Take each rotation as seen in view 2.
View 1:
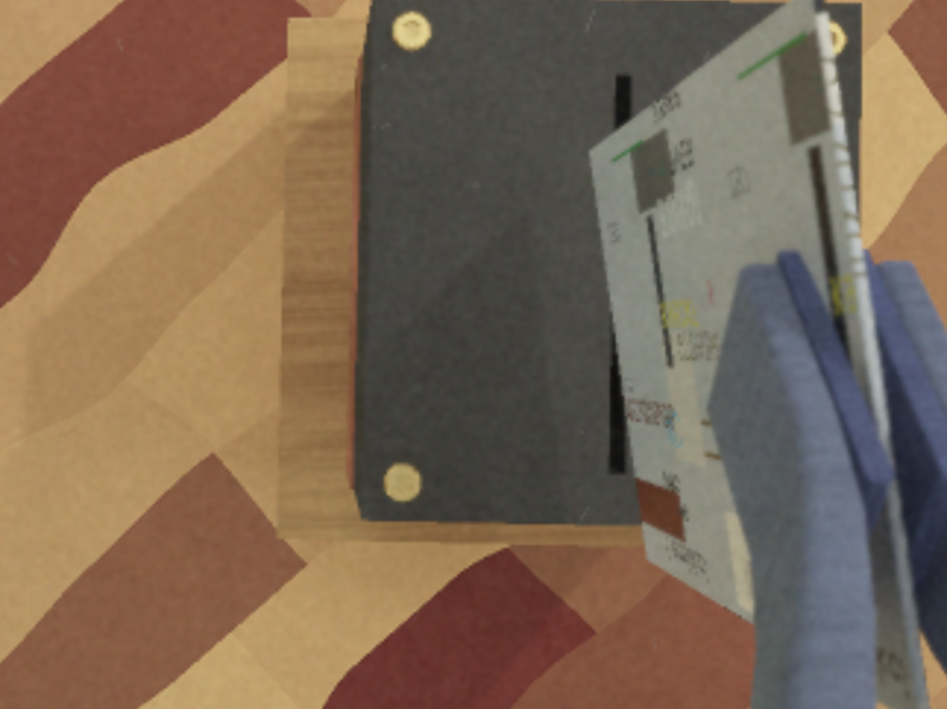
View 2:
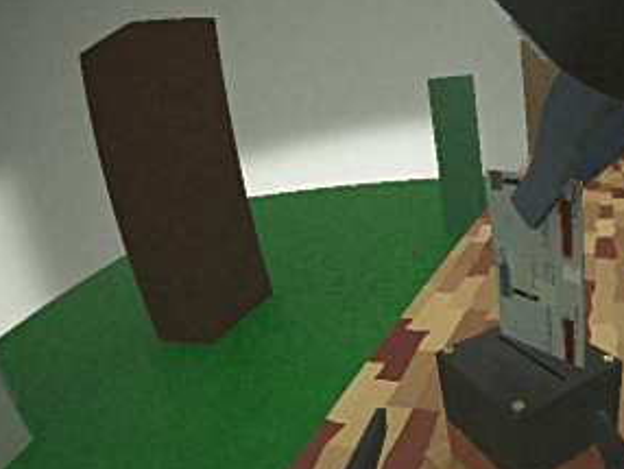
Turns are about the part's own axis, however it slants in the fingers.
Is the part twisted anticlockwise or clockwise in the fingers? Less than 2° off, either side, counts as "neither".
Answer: anticlockwise

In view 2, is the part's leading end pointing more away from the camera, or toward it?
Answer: away
